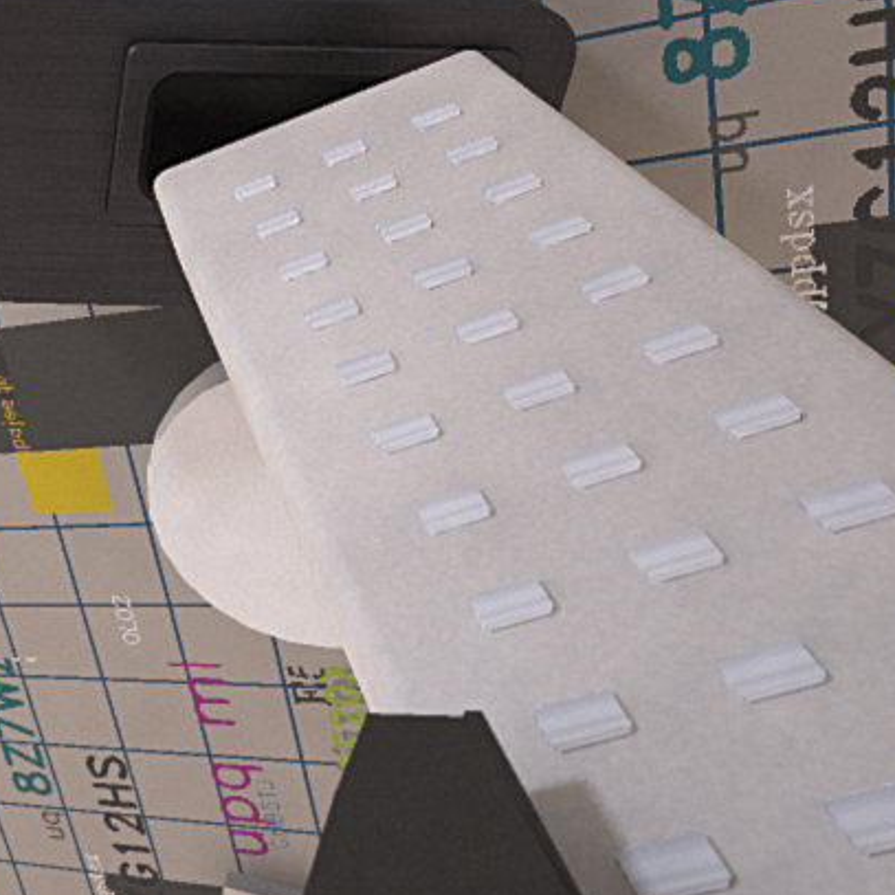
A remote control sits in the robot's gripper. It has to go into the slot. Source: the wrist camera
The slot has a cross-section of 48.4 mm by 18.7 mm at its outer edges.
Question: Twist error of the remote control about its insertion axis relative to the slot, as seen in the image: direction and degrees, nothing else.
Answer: counterclockwise 25°
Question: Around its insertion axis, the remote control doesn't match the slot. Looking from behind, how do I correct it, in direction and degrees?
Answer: Clockwise by 25°
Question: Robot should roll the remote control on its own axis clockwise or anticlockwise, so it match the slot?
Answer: clockwise
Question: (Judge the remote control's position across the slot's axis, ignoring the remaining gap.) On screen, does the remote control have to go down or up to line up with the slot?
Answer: Down
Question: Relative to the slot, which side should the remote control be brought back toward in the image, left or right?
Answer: Right
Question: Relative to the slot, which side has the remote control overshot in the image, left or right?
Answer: Left
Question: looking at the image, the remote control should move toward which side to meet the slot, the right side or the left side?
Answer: the right side
